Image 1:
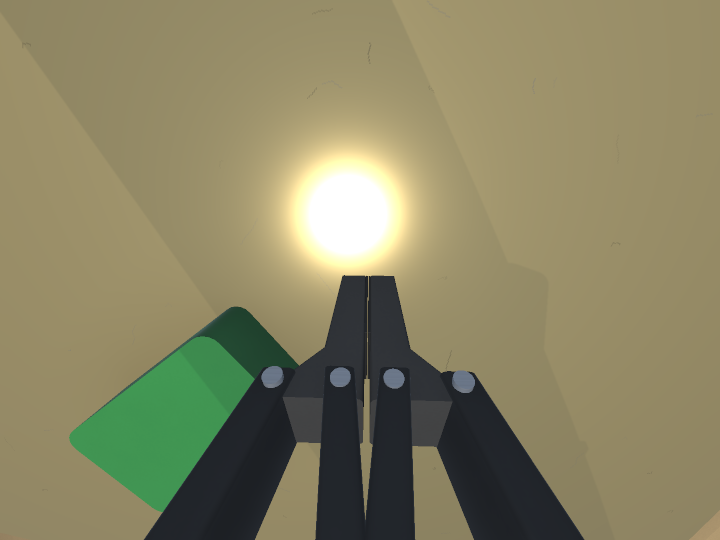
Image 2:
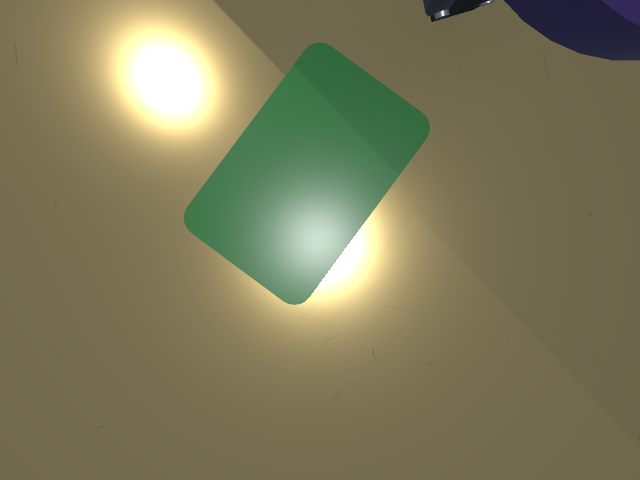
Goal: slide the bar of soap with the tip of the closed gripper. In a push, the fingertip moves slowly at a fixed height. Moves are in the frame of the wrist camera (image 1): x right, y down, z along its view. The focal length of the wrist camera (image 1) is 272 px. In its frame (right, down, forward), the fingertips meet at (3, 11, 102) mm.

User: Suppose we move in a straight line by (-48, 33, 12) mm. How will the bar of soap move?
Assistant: It slides along with almost no turn.
